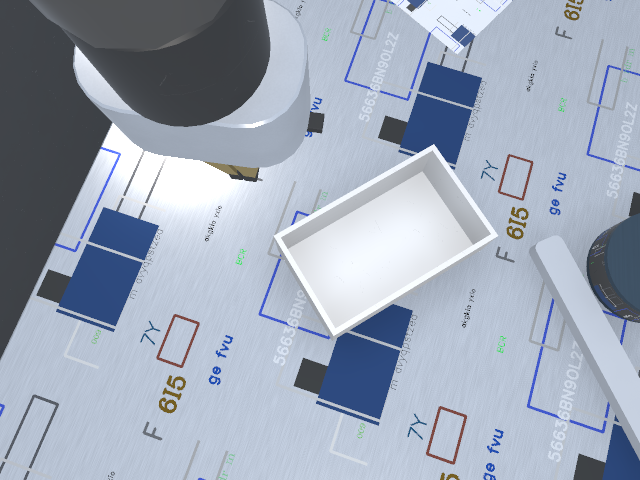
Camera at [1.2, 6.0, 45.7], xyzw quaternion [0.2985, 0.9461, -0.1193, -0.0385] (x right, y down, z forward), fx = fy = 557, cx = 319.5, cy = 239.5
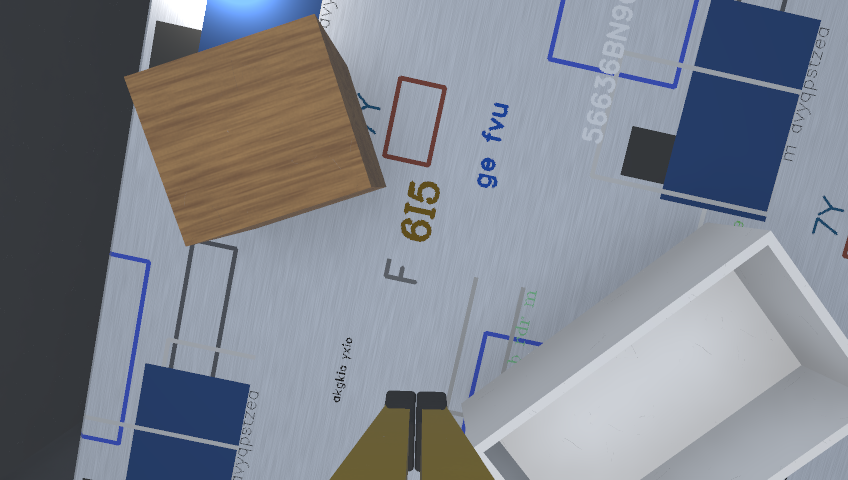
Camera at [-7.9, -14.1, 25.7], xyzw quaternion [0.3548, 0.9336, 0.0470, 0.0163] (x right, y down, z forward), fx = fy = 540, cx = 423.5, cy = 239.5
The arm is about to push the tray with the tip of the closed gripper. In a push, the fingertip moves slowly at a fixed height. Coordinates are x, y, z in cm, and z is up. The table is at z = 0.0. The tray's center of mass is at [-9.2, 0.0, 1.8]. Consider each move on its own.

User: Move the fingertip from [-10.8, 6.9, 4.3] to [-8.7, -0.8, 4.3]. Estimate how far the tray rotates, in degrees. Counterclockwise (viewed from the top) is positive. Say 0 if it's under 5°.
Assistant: 0

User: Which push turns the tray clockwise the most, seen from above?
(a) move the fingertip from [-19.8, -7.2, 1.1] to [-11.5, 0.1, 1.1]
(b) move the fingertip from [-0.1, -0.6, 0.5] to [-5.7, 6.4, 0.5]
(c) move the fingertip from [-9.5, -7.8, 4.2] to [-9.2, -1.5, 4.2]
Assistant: (a)

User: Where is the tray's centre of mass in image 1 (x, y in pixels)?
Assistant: [381, 245]
